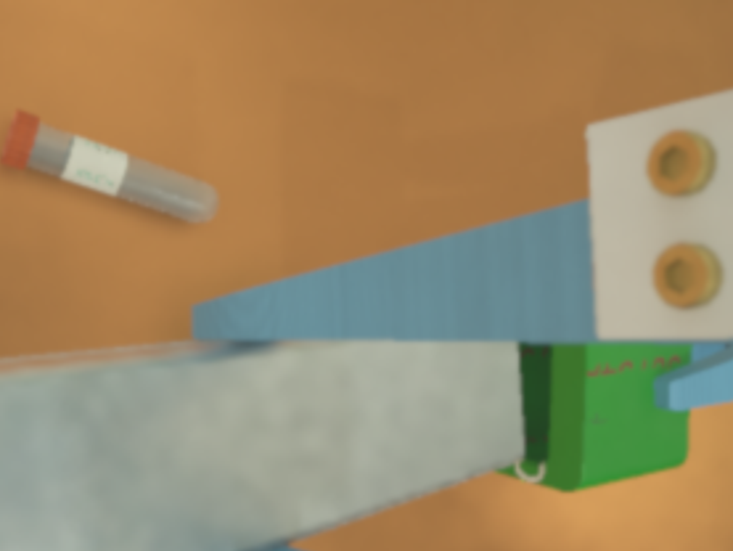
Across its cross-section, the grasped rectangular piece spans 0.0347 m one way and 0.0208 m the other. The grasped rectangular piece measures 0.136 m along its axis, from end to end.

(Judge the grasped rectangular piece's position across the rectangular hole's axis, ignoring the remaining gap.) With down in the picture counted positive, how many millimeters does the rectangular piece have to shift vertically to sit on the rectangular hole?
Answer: 3 mm

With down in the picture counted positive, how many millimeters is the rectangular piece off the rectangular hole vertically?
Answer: -3 mm

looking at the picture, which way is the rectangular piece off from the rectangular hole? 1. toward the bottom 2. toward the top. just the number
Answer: 2

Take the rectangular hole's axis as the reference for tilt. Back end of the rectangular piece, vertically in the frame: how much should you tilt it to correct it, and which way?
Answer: 3°, up

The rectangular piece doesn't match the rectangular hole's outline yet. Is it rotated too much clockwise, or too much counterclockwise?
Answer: It's rotated too much counterclockwise.

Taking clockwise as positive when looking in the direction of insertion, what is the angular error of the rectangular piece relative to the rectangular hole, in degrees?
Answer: -6°

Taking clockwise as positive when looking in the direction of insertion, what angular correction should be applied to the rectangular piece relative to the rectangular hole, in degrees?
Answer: 6°

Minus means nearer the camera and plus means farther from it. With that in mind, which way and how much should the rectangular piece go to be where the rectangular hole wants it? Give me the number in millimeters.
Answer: +21 mm

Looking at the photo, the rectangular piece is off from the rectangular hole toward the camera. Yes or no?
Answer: Yes

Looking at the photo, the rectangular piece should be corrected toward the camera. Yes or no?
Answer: No

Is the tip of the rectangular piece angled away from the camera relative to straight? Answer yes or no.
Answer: yes

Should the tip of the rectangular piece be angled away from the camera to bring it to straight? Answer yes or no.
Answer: no
